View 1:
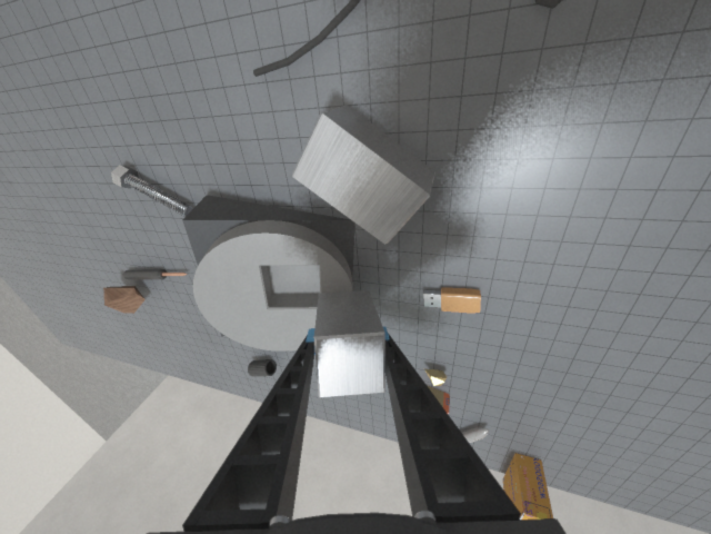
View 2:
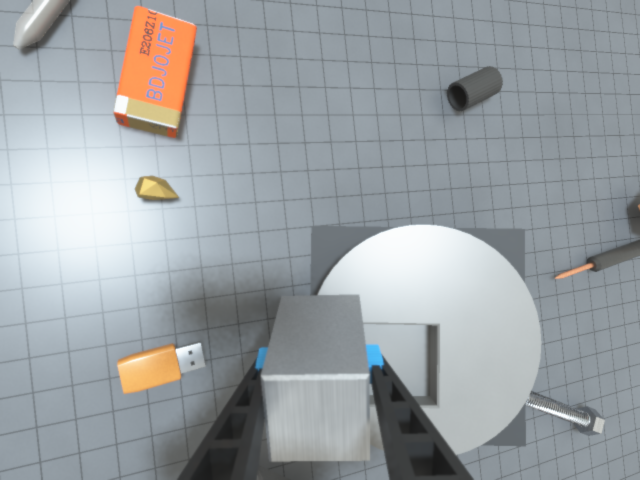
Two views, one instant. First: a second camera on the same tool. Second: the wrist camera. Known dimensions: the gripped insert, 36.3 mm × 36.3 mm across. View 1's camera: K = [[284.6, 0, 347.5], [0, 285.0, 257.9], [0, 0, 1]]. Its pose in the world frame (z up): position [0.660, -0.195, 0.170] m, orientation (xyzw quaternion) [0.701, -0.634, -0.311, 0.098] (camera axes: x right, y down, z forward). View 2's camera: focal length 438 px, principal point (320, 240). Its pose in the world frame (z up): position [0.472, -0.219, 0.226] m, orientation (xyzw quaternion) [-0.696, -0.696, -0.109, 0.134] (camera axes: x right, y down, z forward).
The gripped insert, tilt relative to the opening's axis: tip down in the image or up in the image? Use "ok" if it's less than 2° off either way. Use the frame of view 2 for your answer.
up

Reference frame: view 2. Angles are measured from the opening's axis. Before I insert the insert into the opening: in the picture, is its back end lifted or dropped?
Dropped

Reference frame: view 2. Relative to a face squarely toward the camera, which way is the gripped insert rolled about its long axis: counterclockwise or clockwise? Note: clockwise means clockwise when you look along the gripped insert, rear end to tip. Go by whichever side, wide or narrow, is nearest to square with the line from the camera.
counterclockwise

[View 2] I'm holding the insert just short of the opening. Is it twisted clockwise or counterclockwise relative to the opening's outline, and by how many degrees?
Counterclockwise, 3 degrees.

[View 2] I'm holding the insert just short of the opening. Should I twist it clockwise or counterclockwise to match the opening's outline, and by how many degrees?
Clockwise, 3 degrees.

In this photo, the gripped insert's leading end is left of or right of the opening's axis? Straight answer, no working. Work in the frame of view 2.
left

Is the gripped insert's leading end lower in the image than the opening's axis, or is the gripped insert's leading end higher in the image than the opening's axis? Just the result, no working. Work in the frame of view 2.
higher

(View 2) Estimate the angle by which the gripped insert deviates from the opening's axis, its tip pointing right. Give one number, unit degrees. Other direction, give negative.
+1

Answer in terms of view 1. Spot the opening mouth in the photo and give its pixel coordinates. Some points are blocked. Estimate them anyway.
(292, 288)

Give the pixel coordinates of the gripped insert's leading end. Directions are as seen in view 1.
(344, 314)

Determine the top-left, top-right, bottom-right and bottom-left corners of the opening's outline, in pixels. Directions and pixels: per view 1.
(260, 266), (319, 265), (320, 308), (268, 308)

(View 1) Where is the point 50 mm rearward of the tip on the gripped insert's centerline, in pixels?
(349, 352)

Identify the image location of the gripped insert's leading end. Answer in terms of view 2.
(321, 328)

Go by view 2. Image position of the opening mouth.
(397, 365)

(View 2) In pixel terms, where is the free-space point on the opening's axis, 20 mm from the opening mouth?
(404, 375)

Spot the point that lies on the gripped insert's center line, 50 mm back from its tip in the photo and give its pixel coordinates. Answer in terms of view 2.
(318, 395)

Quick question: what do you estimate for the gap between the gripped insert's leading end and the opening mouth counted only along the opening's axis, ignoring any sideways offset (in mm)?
8 mm

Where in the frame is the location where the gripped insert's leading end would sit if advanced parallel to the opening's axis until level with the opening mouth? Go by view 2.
(322, 325)

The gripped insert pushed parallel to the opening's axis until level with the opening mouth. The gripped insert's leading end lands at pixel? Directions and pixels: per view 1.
(344, 306)

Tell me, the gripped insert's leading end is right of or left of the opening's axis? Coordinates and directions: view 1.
right

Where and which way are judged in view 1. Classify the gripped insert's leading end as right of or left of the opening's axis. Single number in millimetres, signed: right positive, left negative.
+39
